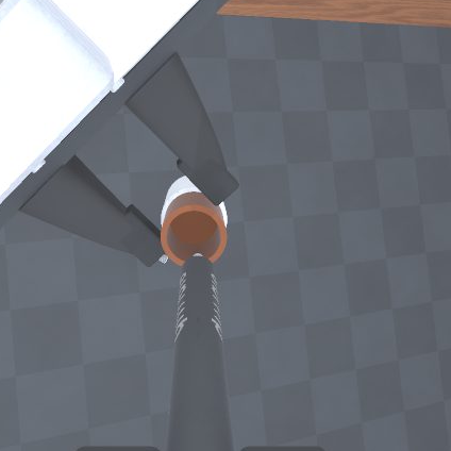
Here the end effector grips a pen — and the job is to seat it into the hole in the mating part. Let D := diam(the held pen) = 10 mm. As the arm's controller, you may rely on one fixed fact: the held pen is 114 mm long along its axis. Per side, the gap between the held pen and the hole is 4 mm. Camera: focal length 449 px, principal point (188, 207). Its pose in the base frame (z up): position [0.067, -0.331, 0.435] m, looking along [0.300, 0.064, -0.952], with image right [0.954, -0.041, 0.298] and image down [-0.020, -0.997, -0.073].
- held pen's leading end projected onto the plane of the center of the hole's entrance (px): (197, 252)
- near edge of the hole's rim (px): (193, 210)
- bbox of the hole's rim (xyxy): [166, 210, 220, 262]
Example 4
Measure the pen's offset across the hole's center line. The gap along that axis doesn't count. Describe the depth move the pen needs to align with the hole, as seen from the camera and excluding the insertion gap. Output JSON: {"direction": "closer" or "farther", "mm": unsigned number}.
{"direction": "closer", "mm": 5.2}
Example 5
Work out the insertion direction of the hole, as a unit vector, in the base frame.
[0.31, 0.30, -0.90]
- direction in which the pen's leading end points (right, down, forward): [0.02, -0.24, 0.97]
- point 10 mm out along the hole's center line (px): (193, 247)
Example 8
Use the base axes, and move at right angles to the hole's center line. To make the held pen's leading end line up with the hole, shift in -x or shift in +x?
-x
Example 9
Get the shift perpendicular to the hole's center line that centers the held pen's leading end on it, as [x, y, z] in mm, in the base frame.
[-1.6, 5.0, 1.1]
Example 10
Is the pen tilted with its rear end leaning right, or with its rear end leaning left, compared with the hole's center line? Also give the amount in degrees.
0 degrees
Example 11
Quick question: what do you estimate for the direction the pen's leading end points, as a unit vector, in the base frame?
[0.31, 0.30, -0.90]
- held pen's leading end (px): (197, 253)
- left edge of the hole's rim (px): (166, 237)
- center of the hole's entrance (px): (193, 237)
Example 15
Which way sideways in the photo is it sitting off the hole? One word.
right
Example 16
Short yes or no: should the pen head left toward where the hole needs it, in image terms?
Yes
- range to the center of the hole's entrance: 14.8 cm
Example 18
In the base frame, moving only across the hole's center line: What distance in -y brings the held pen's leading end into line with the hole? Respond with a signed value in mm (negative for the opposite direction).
-5.0
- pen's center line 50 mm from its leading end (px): (198, 330)
